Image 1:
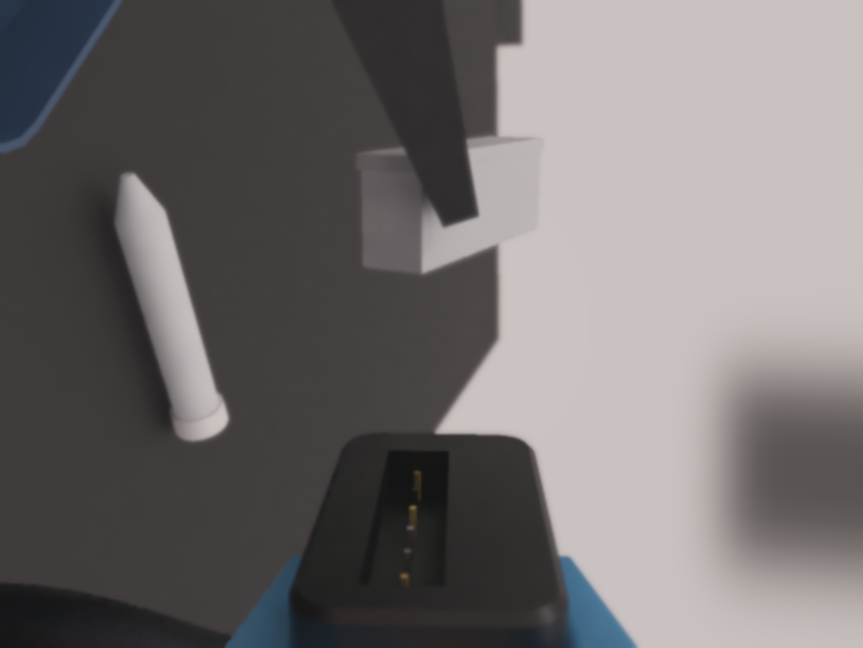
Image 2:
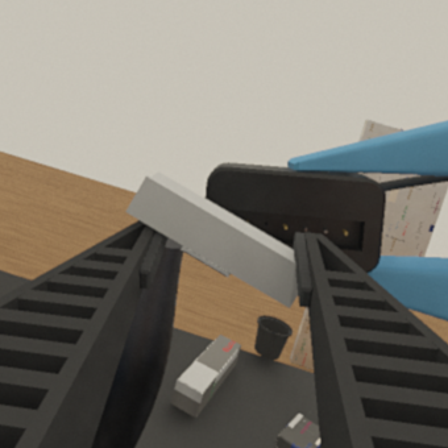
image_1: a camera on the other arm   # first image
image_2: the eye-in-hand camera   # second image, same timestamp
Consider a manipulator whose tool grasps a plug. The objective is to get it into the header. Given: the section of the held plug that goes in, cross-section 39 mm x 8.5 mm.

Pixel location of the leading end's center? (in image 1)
(460, 246)
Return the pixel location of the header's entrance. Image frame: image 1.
(411, 506)
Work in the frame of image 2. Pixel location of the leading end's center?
(219, 226)
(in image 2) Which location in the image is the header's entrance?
(296, 230)
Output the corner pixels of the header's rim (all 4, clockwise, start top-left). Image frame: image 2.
(232, 209), (365, 221), (362, 251), (230, 238)
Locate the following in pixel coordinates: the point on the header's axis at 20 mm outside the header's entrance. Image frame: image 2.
(303, 248)
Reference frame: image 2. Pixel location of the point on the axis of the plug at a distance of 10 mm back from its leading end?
(218, 236)
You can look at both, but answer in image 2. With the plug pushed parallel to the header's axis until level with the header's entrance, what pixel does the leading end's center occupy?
(226, 204)
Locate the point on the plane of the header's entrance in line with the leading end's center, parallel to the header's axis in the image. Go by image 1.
(458, 446)
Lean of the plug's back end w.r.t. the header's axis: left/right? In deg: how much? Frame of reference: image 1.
0 deg
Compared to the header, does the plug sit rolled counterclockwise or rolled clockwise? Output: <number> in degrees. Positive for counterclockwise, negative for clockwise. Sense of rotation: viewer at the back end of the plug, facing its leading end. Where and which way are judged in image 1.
-26
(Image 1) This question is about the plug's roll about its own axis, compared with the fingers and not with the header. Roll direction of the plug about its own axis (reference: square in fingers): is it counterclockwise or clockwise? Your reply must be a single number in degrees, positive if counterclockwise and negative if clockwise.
-26
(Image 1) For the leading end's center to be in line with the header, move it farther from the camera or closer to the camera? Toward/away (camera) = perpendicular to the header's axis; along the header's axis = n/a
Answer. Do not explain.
closer
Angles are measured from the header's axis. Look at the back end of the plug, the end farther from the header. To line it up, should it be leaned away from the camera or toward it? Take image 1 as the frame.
Away
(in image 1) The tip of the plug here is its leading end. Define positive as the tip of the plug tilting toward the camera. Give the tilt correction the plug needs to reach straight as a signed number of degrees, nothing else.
3
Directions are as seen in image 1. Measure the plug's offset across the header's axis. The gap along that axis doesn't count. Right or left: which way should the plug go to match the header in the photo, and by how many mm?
Left, 6.4 mm
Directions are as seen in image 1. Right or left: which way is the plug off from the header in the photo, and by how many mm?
Right, 6.4 mm
